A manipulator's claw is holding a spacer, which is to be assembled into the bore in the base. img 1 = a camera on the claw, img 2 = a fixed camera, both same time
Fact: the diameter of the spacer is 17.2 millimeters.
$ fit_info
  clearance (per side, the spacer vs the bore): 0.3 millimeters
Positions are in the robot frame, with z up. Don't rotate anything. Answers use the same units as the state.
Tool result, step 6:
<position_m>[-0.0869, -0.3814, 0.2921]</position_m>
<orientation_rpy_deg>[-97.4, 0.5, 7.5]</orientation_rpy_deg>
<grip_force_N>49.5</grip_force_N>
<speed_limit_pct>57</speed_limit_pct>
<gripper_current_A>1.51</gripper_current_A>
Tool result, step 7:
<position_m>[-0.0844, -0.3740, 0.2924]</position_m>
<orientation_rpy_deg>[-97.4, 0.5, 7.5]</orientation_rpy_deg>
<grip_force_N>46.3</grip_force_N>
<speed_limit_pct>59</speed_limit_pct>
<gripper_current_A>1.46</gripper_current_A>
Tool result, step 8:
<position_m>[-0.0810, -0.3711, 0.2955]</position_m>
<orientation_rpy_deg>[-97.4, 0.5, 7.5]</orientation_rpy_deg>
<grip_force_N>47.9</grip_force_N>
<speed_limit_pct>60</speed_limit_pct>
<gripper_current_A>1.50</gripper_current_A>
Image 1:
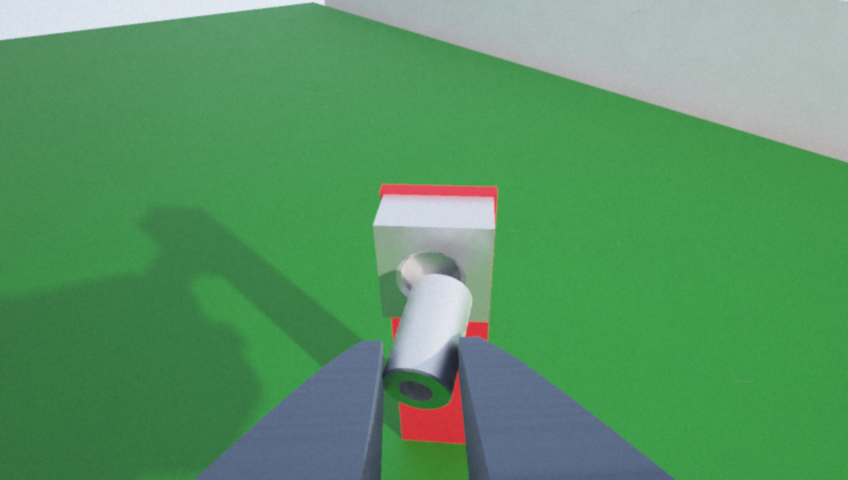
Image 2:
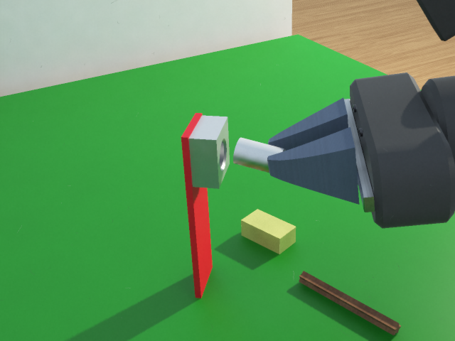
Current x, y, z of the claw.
[-0.0810, -0.3711, 0.2955]
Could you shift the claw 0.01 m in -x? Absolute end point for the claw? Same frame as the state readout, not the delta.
[-0.0910, -0.3711, 0.2955]
